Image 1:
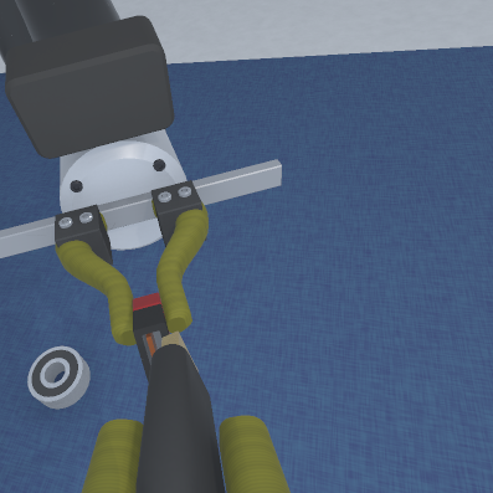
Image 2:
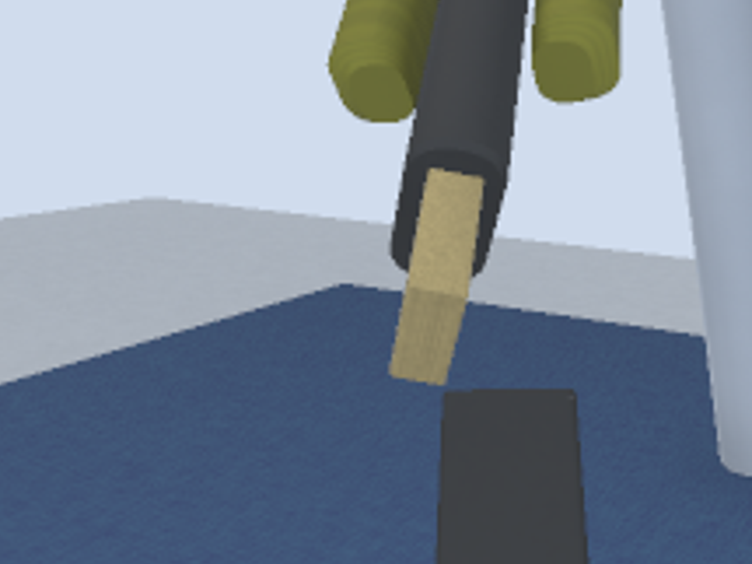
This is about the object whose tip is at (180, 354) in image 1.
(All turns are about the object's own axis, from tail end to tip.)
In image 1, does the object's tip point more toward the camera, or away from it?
Away

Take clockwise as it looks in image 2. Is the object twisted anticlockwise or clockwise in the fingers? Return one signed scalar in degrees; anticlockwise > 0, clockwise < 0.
-23

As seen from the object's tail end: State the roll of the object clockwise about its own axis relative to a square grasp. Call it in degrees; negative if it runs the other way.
-23
